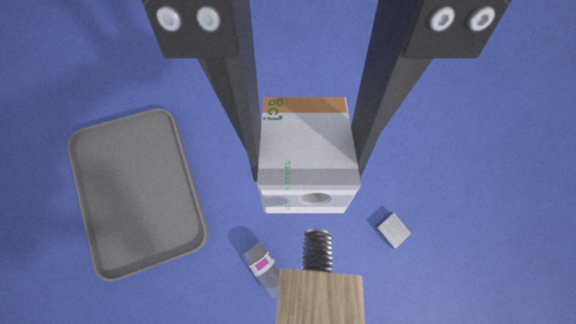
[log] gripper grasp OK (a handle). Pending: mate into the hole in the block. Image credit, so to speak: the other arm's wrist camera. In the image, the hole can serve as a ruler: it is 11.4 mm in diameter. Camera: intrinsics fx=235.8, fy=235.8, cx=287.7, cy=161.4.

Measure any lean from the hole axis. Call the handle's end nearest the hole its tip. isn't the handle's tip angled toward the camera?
no
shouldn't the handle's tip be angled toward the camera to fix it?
yes
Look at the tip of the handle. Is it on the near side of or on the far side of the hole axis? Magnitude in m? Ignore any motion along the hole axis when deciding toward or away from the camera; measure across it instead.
near side, 0.0048 m
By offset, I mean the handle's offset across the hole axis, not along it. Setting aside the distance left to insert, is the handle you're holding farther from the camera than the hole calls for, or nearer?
Nearer
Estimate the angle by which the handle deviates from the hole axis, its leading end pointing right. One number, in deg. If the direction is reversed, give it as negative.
4.4
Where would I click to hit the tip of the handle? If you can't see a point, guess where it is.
(317, 233)
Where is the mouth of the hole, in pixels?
(315, 199)
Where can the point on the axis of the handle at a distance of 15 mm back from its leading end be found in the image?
(316, 281)
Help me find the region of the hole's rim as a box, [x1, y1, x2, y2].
[300, 193, 329, 204]
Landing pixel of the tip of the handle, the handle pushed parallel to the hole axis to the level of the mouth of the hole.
(315, 194)
